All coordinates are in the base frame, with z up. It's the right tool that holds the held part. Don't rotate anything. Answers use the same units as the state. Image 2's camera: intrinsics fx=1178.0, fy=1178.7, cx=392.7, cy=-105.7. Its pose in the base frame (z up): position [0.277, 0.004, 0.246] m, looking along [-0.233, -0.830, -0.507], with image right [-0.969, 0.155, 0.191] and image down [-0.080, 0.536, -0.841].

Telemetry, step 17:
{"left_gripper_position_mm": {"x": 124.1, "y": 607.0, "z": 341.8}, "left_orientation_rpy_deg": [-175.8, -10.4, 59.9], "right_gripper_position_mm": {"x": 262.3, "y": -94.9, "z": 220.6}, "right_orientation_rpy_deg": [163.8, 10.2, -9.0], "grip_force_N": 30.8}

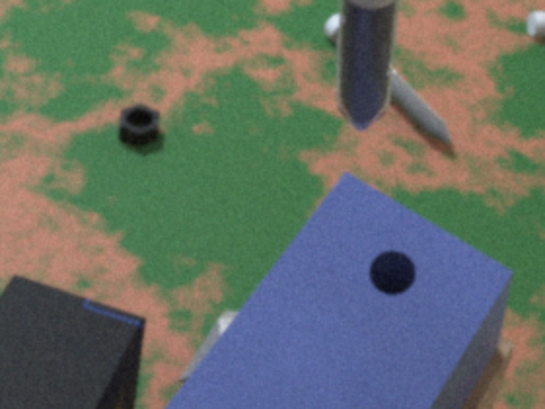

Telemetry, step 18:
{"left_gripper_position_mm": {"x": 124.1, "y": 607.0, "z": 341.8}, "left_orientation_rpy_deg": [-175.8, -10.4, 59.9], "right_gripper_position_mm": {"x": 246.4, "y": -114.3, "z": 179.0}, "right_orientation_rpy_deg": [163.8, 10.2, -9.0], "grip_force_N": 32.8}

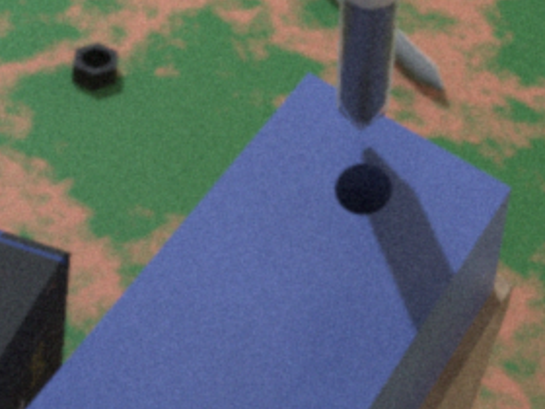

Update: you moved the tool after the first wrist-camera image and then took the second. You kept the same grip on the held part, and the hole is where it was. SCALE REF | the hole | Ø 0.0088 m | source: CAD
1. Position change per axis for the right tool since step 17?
{"x": -15.9, "y": -19.4, "z": -41.6}
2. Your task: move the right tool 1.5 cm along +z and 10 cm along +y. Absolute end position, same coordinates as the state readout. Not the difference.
{"x": 246.4, "y": -14.3, "z": 194.0}
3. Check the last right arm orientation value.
[163.8, 10.2, -9.0]
